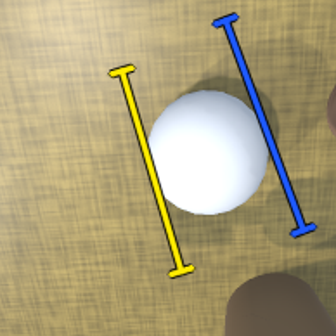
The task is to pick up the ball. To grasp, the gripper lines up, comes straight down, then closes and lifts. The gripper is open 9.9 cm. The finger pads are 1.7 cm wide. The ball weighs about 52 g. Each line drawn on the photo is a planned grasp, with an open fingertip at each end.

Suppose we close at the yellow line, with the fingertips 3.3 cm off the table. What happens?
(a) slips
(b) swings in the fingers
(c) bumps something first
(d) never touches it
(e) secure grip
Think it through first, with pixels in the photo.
Open fingertips: [122, 71] and [181, 271]
Way in: clear.
The fingers overlap it by 1.6 cm from their tips.
They meet a corner or a slope.
That's too steep for friction to hold.
Answer: a
